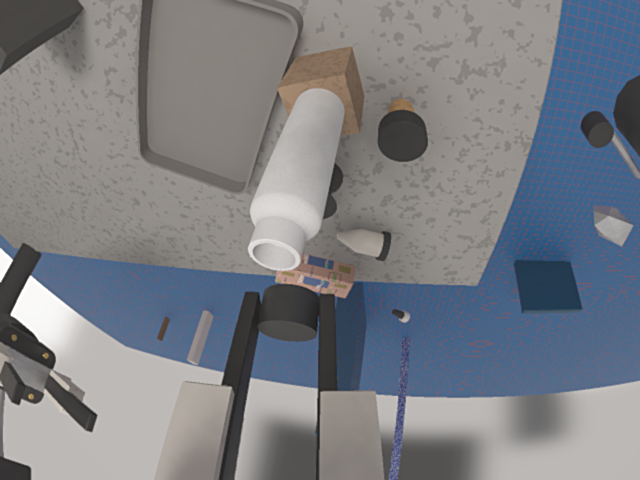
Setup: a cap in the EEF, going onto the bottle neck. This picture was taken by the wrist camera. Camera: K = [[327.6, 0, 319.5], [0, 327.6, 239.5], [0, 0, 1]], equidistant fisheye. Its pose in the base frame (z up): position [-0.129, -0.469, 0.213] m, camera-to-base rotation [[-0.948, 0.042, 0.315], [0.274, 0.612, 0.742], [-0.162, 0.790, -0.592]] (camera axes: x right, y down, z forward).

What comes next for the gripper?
Tilt the cap's rear end 5° left, pivoting on its leading end. Move the cap 10.8 mm left and 25.0 mm toward the camera. Then push it straight on.

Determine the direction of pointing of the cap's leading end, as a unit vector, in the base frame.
[0.07, -0.03, -1.00]

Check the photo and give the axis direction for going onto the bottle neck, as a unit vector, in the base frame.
[0.00, 0.00, -1.00]

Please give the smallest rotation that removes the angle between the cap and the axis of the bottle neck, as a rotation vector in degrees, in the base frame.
[2, 4, 0]

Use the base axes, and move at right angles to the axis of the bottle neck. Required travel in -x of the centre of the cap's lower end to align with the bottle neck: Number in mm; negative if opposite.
2.5

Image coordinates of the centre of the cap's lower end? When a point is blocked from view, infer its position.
(291, 297)

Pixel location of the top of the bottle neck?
(273, 256)

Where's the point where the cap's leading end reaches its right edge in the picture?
(319, 301)

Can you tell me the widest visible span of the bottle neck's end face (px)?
54 px

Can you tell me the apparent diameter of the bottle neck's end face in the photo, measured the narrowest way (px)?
28 px

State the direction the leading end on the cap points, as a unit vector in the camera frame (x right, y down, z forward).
[0.08, -0.81, 0.59]

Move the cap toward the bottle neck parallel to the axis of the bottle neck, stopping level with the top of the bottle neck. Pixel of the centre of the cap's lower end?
(292, 292)
